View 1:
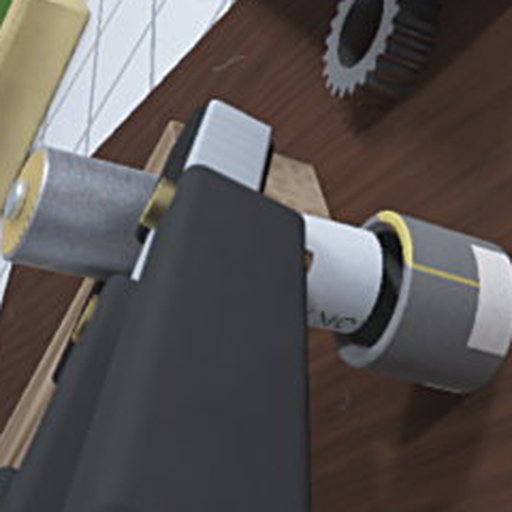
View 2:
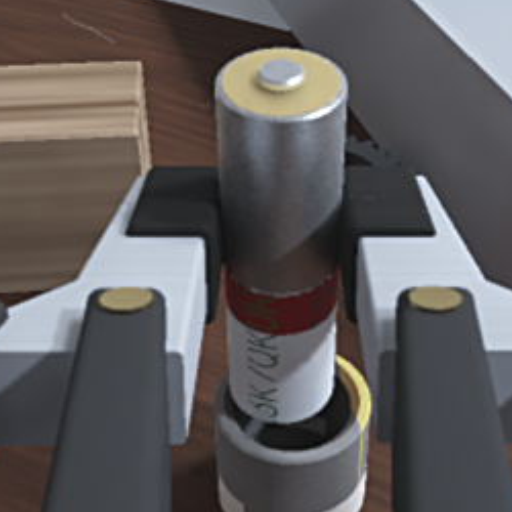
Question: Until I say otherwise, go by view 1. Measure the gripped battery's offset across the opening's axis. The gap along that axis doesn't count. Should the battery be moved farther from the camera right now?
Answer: No
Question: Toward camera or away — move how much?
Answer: 2.8 mm toward the camera.
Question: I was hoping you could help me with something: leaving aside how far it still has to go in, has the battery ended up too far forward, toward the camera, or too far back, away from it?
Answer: back
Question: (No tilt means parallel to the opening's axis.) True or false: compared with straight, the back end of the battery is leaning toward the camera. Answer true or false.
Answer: true
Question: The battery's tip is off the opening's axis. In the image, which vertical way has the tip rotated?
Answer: Up
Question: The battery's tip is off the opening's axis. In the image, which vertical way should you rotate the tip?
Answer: Down
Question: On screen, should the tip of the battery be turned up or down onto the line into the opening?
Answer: down
